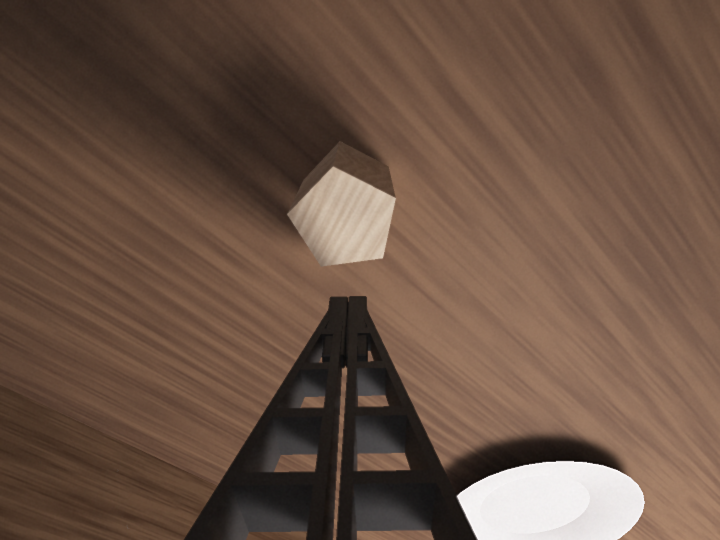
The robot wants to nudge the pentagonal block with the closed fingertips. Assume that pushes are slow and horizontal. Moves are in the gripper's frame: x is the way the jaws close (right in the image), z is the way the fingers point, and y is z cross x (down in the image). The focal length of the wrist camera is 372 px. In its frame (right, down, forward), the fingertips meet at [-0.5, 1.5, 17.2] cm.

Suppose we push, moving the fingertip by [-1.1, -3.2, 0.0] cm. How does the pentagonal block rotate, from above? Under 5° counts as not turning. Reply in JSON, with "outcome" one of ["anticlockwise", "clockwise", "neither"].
{"outcome": "clockwise"}

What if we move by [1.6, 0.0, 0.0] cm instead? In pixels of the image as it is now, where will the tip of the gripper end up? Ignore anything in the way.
[383, 301]

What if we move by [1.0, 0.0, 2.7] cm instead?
[369, 272]
